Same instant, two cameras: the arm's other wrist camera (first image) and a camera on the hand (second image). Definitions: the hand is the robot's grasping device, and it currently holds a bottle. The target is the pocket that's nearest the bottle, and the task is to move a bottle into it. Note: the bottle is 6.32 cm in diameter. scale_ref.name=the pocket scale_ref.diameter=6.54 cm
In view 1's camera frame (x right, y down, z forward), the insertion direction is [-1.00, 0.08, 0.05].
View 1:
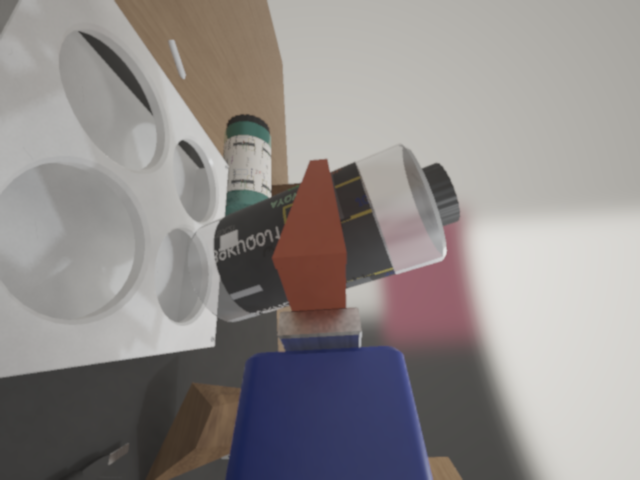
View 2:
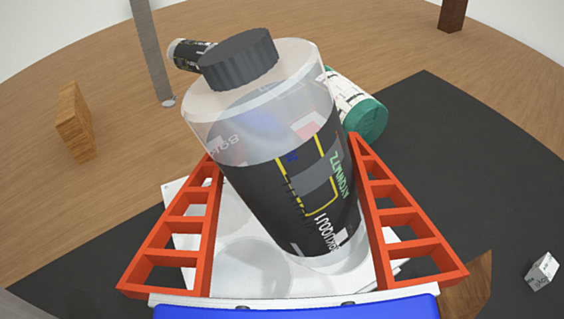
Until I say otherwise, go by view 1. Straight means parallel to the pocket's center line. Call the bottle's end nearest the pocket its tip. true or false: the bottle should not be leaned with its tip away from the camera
true
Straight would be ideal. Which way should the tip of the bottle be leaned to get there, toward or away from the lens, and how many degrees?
Toward the lens, 13°
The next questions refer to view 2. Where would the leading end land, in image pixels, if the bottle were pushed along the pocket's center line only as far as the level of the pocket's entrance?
(318, 248)
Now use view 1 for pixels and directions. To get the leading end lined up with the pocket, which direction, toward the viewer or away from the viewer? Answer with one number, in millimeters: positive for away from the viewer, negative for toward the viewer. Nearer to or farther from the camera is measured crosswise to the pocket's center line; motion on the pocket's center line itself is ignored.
16.0
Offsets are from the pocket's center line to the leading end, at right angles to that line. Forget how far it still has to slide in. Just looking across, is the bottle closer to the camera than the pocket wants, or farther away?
closer
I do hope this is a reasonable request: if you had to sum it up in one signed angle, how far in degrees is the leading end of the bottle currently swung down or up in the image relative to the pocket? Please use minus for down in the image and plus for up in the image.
-14°
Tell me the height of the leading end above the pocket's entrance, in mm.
33.0 mm
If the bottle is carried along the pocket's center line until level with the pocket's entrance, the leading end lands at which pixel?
(174, 274)
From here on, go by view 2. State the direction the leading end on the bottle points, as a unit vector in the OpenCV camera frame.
[0.35, 0.69, 0.64]
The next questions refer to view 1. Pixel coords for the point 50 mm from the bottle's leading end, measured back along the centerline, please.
(295, 246)
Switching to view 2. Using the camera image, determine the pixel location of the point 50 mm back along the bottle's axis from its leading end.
(299, 182)
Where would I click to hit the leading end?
(321, 227)
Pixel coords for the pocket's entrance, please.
(332, 236)
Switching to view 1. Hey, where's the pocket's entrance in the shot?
(188, 273)
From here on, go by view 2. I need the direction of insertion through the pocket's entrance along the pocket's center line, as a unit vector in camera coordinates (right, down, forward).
[0.03, 0.70, 0.71]
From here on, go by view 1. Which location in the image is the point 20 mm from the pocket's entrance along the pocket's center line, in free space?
(216, 271)
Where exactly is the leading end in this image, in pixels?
(225, 271)
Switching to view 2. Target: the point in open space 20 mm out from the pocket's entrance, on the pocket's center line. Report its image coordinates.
(335, 224)
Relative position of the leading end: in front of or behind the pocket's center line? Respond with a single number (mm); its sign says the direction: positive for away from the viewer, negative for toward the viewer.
-13.1
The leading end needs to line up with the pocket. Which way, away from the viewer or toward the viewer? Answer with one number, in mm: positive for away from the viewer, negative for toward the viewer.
13.1
